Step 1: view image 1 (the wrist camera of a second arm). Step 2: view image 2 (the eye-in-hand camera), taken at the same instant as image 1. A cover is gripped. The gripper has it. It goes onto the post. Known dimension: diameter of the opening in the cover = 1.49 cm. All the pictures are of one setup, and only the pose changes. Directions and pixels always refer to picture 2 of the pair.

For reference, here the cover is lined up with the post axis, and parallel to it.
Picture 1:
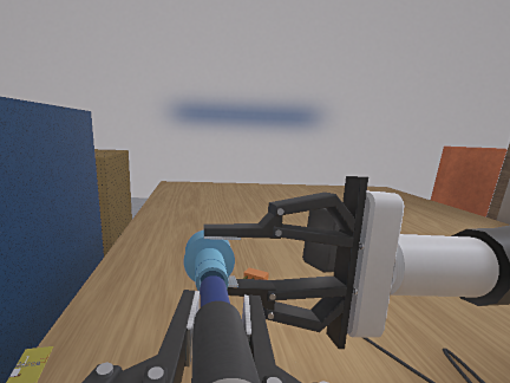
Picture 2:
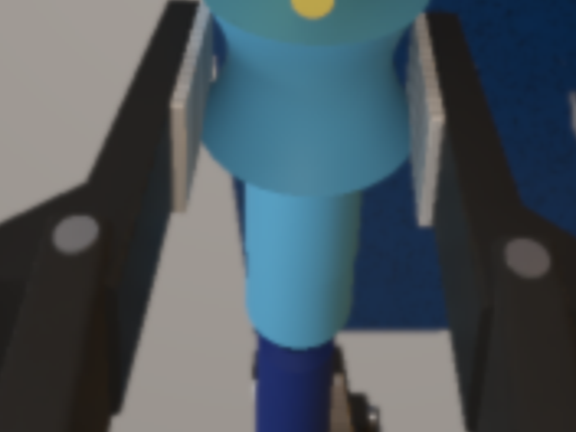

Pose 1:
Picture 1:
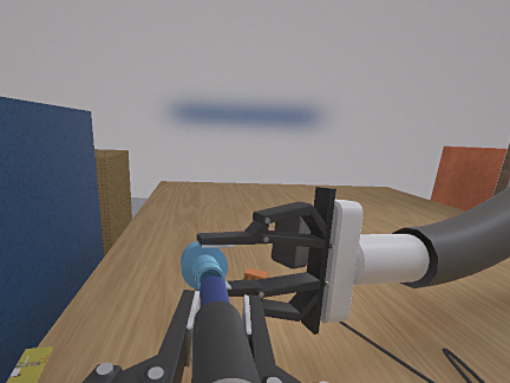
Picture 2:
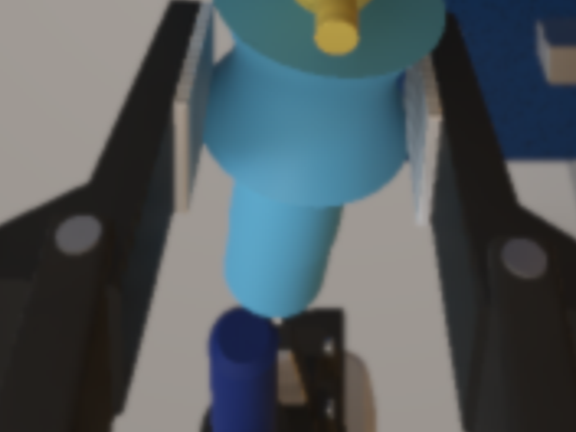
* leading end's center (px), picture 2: (274, 267)

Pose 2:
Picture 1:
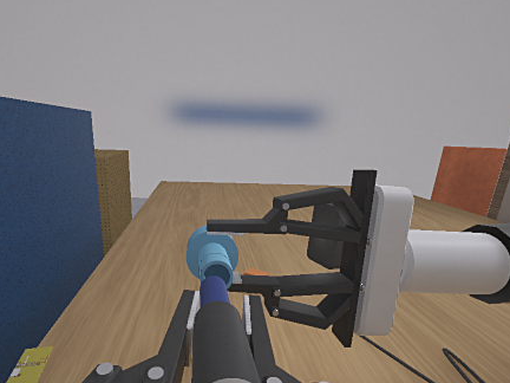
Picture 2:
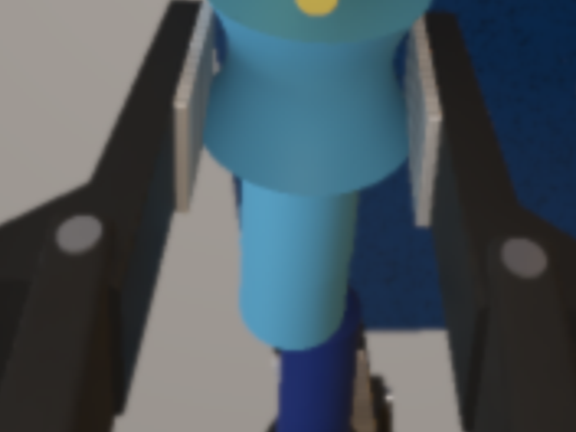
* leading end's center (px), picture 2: (291, 302)

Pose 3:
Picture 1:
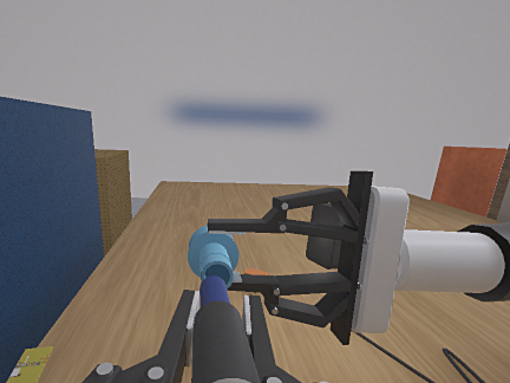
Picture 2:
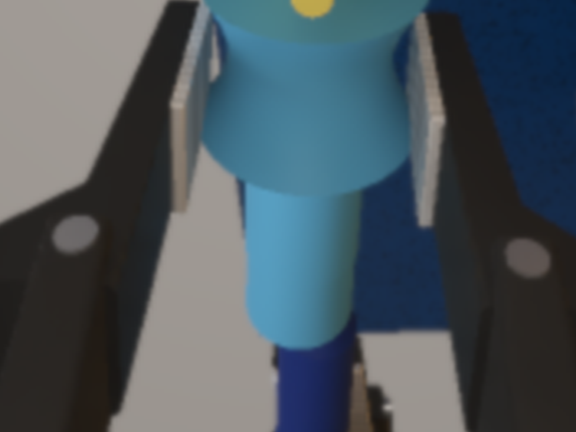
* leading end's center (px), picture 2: (298, 301)

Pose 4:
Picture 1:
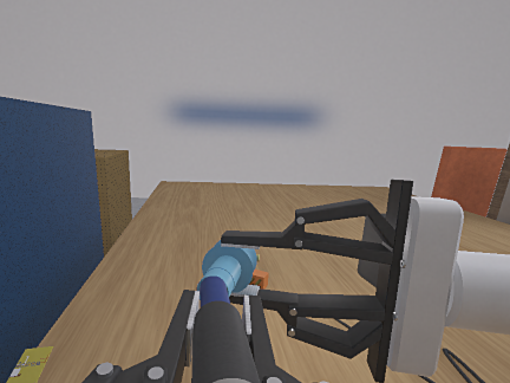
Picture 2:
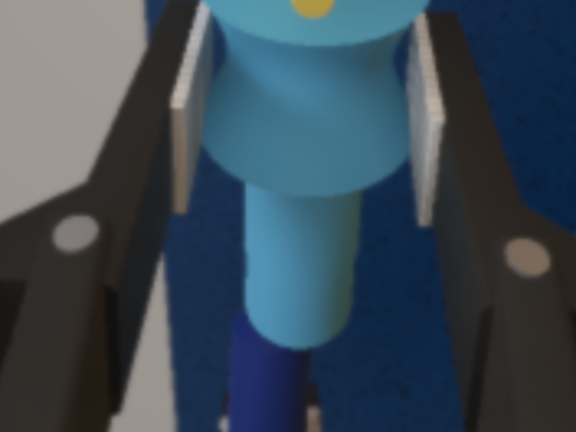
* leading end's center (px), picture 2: (298, 300)
